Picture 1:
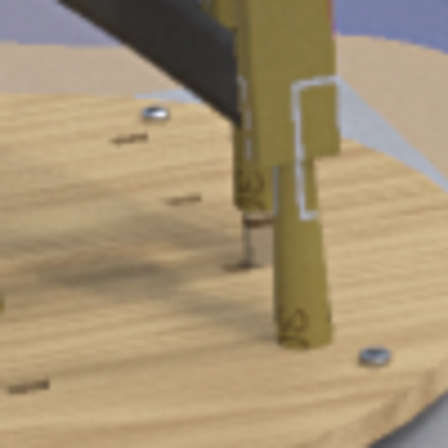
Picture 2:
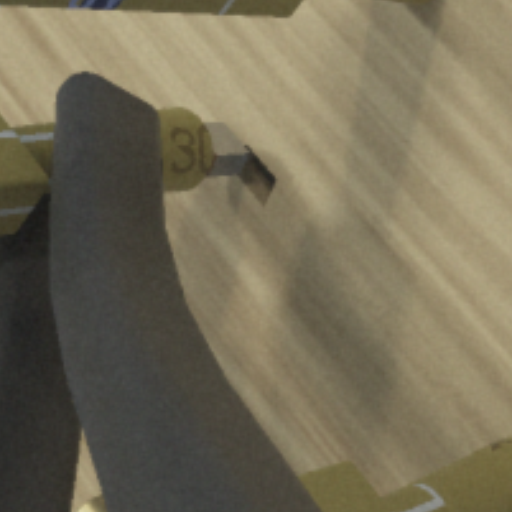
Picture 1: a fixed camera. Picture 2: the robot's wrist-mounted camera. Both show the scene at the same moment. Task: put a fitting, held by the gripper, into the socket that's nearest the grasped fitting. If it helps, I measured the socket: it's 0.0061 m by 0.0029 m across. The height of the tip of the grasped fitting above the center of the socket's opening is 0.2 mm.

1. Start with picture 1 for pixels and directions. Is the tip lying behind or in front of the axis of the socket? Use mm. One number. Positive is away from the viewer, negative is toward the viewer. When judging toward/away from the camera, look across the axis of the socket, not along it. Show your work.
Picture 1: tip at [265, 261], socket at [241, 267]
Picture 2: tip at [231, 145], socket at [253, 172]
Let g be the gap along the axis, d the offset away from picture 1's camera, and s the offset to the right in picture 1
s ≈ 3.3 mm
In picture 1 it looks 0.5 mm out along the axis: 0.93 g + 0.37 d = 0.5
In picture 2 it looks 1.9 mm out along the axis: 0.56 g + 0.75 d + 0.36 s = 1.9
Solving: g = 0.2 mm, d = 0.8 mm
Answer: 0.8
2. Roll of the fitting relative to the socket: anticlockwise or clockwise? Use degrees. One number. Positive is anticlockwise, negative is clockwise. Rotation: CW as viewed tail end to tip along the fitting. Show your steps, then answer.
Across its tip, its midline runs from [247, 264] to [283, 259]
Matched to the socket, that would run from [247, 264] to [283, 259]
So it's rolled about 0°
Answer: 0
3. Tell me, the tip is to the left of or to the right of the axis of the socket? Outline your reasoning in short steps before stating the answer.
Tip at [265, 261], socket at [241, 267]
Gap along the axis ≈ 0.2 mm
Pushed straight in, it lands at [265, 263]
Its miss has a component of 24.7 px to the right
Scale that way ≈ 7.51 px/mm
Offset = 24.7 / 7.51 = 3.3 mm
Answer: Right
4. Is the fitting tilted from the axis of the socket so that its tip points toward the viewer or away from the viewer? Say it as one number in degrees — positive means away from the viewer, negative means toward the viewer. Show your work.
Tip at [265, 261]
10 mm back along its center line: [260, 188]
If it were straight, that would be at [260, 189]
The difference has a component of 0.8 px away from the viewer
At about 2.78 px/mm, that's 0.8 / 2.78 = 0.3 mm
Its tail end leans asin(0.3 / 10) = 2° that way, so its tip points toward the viewer
Answer: -2
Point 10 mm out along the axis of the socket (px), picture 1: [235, 194]
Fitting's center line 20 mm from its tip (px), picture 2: [94, 154]
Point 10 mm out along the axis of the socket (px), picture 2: [190, 177]
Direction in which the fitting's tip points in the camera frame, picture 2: [0.62, 0.11, 0.78]
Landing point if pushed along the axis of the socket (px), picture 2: [232, 145]
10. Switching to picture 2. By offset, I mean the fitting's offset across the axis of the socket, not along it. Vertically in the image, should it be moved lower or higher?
Lower
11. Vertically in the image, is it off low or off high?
High
